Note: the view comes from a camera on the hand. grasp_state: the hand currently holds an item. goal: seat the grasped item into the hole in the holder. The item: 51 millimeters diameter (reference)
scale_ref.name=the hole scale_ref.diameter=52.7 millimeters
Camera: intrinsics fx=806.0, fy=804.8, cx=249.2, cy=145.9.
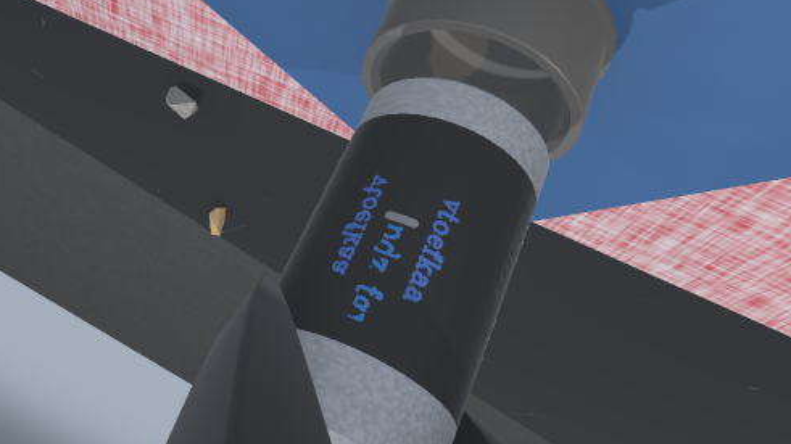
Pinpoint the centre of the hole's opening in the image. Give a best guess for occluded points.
[465, 101]
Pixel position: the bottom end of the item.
[456, 136]
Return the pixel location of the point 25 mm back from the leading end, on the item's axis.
[425, 208]
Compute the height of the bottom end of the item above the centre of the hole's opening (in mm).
11
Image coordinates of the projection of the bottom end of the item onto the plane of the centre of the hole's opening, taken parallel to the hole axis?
[468, 106]
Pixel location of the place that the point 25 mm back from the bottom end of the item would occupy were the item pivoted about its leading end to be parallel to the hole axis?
[426, 209]
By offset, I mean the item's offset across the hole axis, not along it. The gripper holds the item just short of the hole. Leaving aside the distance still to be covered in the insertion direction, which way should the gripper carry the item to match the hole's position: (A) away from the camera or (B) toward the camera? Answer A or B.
B
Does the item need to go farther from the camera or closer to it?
Closer to the camera, by 1 mm.
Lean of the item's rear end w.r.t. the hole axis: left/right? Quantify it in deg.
1 degree left
